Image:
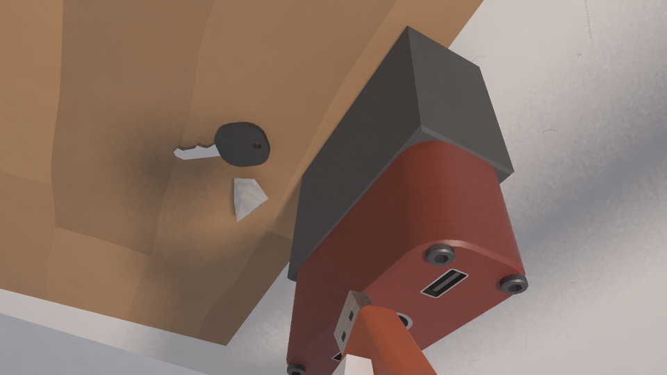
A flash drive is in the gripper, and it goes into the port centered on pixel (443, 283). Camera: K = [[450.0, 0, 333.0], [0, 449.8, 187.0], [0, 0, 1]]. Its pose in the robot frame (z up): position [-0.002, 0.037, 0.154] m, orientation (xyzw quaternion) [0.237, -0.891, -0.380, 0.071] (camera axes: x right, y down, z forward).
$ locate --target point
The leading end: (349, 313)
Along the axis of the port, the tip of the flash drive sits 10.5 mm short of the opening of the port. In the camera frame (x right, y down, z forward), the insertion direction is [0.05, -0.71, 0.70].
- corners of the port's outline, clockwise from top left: (421, 291), (451, 269), (467, 275), (436, 297)
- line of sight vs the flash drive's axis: 36°
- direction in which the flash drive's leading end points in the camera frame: [-0.23, -0.29, 0.93]
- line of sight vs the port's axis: 58°
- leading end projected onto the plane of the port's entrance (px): (350, 275)
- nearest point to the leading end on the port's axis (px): (449, 322)
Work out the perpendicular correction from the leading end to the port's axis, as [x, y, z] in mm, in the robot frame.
[-21.5, -9.6, 0.0]
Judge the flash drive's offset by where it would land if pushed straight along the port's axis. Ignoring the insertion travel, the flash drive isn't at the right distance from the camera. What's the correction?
Move it farther from the camera.
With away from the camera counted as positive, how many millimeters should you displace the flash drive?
4.8 mm
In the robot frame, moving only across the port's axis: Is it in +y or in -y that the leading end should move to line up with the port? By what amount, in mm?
-y, 9.6 mm
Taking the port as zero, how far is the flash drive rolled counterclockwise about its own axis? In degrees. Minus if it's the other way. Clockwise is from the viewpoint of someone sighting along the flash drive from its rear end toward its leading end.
7
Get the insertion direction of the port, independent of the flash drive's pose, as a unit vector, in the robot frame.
[0.00, 0.00, -1.00]
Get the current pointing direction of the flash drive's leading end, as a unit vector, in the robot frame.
[0.02, 0.54, -0.84]
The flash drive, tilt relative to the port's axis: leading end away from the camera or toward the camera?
away
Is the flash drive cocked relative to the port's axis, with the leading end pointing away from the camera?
yes
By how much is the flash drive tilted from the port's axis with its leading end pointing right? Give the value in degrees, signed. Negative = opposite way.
-20
